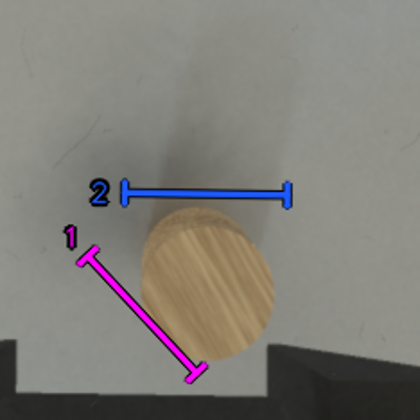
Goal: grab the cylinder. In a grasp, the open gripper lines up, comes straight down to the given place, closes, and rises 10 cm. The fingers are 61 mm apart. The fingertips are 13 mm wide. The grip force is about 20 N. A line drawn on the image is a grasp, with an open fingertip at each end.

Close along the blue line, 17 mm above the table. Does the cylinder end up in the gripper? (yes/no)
no
